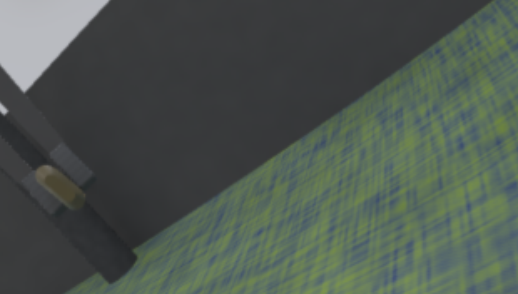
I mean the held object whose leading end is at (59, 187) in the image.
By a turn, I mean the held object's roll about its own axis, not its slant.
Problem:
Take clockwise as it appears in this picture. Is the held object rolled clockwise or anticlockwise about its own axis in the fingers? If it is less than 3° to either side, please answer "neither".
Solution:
Anticlockwise
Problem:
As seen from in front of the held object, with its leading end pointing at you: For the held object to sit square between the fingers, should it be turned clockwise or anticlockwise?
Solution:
Clockwise
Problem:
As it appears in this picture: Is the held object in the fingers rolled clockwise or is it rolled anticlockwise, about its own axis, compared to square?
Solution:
Anticlockwise
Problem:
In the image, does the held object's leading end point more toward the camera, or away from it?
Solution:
Toward
